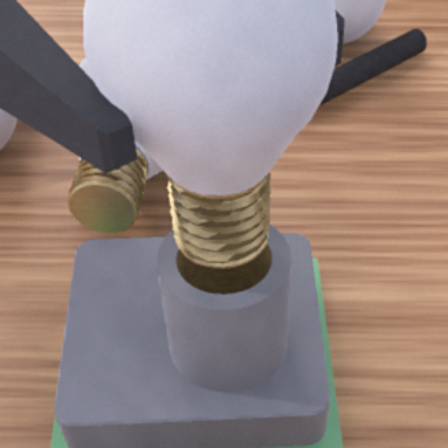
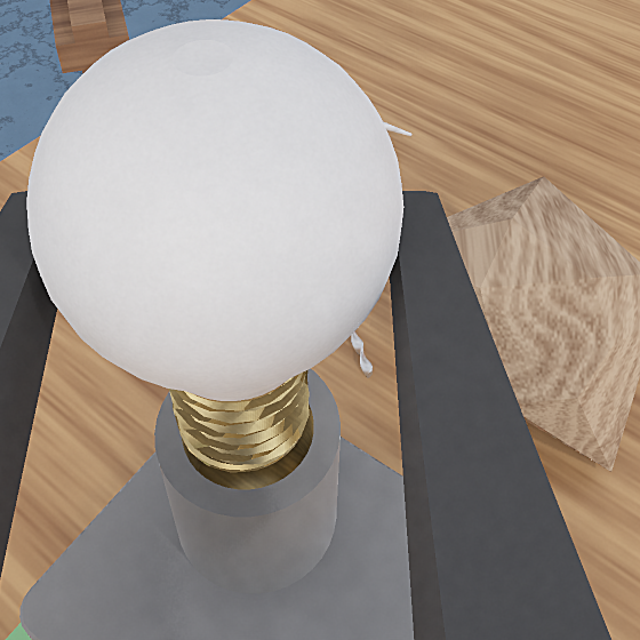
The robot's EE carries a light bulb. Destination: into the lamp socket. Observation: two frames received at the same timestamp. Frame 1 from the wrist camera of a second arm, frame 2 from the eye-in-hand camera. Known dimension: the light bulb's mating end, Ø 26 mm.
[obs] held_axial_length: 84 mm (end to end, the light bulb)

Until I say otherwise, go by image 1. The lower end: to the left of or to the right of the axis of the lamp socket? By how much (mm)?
0.2 mm left
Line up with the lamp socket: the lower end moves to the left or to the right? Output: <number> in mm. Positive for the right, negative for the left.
0.2
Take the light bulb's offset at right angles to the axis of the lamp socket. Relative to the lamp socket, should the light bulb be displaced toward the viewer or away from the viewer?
Toward the viewer
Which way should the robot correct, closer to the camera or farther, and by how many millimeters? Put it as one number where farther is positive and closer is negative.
-1.3 mm
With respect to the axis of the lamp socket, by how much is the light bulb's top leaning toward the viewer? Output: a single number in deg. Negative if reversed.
0.0
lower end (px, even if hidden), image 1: (222, 236)
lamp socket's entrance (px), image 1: (224, 257)
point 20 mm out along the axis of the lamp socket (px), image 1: (221, 203)
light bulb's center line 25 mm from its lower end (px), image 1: (218, 162)
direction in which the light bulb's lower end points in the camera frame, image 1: [-0.01, 0.62, 0.78]
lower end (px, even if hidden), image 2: (242, 413)
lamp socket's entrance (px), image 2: (247, 426)
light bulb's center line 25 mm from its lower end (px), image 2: (234, 337)
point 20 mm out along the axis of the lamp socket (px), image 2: (242, 371)
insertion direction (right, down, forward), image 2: [0.00, 0.70, 0.71]
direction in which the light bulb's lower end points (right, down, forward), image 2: [0.00, 0.70, 0.71]
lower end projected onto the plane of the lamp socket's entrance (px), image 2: (244, 431)
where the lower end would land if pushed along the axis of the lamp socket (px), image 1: (223, 254)
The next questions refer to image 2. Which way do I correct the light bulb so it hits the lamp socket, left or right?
right
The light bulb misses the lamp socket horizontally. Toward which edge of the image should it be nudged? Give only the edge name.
right
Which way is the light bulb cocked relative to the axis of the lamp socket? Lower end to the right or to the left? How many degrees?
0.0°
